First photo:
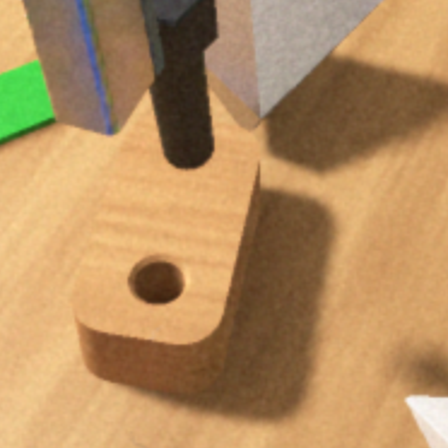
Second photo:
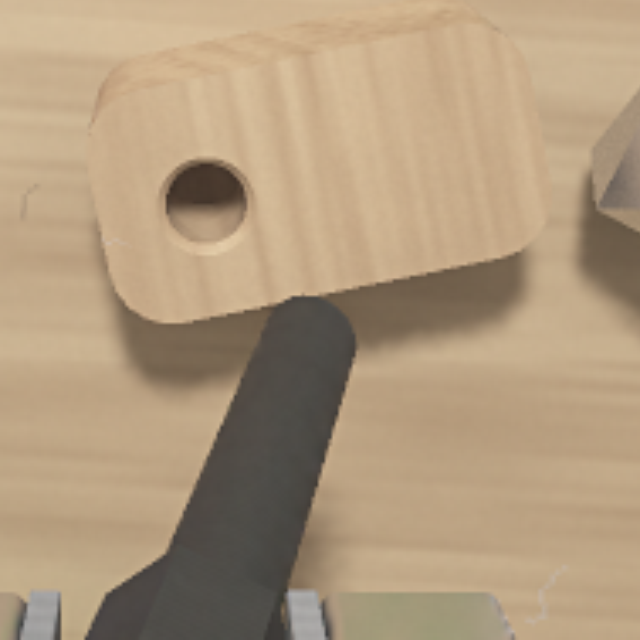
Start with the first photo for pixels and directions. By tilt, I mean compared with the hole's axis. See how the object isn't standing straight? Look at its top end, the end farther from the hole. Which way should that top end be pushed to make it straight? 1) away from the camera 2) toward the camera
1
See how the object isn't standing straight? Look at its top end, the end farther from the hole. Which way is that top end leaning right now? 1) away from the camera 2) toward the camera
2
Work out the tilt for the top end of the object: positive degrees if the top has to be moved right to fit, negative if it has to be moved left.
+3°
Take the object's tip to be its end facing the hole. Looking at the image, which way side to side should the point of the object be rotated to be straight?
Left
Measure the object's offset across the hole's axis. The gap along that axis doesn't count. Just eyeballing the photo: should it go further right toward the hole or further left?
It should go further left.
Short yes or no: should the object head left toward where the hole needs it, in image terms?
Yes
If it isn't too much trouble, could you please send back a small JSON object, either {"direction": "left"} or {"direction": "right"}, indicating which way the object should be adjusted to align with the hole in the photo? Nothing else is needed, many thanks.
{"direction": "left"}
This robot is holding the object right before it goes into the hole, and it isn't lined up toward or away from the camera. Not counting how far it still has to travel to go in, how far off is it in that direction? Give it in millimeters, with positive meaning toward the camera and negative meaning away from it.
-7.2 mm
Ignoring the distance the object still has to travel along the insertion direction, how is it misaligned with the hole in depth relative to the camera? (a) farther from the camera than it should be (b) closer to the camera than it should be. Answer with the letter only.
a
